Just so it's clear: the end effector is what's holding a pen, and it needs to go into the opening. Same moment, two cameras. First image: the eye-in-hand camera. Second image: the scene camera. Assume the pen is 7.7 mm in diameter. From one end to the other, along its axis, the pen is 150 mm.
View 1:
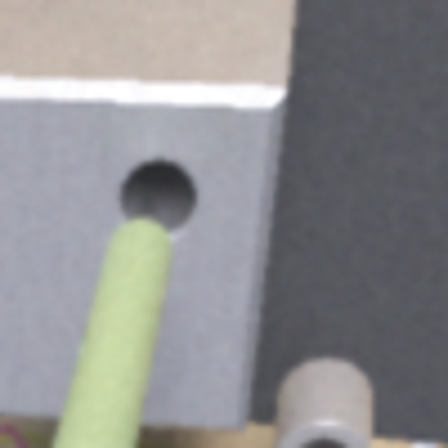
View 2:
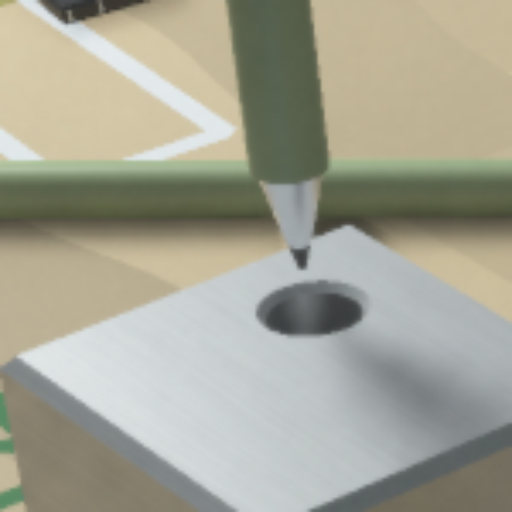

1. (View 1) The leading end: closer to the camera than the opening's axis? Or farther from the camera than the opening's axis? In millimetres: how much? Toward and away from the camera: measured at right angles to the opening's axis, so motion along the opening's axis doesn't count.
farther, 0.1 mm

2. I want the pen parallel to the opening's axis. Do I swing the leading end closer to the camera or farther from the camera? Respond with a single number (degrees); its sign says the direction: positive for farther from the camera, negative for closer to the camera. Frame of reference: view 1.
0

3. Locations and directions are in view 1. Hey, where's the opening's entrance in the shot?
(157, 200)

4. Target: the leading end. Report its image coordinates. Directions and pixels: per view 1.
(148, 215)

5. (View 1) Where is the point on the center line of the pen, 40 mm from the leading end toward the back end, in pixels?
(111, 373)

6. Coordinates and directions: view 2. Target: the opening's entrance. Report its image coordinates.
(313, 308)

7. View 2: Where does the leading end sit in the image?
(302, 268)

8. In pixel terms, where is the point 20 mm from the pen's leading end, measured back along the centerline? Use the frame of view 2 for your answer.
(277, 71)

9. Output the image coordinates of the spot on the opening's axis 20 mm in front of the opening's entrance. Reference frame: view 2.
(289, 115)

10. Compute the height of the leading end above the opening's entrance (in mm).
4.5 mm

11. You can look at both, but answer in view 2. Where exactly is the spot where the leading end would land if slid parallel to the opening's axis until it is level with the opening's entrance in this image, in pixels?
(307, 310)

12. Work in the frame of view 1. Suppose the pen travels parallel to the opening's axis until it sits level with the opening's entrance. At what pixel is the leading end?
(152, 200)
